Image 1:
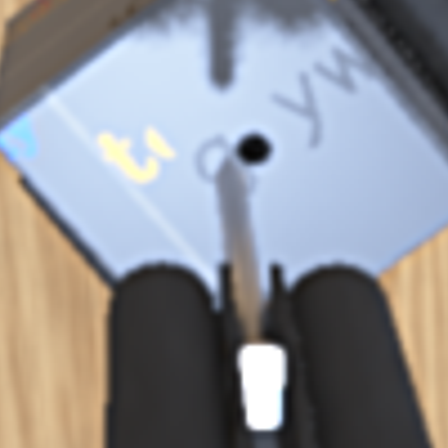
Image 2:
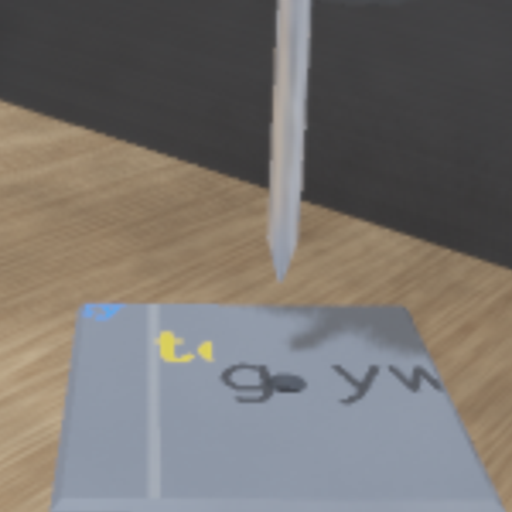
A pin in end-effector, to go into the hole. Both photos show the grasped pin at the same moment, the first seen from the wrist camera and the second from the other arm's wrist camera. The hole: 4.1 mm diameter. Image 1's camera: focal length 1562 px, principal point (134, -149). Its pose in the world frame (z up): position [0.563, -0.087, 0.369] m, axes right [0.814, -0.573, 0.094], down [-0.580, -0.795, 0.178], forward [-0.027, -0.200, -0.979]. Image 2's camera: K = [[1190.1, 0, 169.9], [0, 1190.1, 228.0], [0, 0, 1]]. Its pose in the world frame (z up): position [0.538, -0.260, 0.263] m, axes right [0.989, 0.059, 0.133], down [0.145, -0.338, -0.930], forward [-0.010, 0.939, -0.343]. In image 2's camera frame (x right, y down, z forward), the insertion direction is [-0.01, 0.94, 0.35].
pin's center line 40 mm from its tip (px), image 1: (258, 384)
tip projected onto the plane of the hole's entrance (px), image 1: (221, 120)
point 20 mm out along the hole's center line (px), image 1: (270, 240)
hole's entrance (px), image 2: (286, 383)
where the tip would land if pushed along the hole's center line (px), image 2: (276, 360)
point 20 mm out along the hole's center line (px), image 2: (297, 192)
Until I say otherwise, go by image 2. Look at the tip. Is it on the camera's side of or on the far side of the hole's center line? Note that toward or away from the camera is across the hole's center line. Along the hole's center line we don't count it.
far side
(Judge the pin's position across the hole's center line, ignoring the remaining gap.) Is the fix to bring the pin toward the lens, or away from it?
Toward the lens, 4.8 mm.
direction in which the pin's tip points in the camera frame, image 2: [-0.01, 0.94, 0.35]
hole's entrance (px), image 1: (253, 149)
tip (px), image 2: (280, 281)
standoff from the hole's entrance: 8.9 mm
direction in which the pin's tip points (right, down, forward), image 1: [0.00, -0.26, 0.97]
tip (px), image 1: (226, 156)
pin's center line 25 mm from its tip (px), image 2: (293, 34)
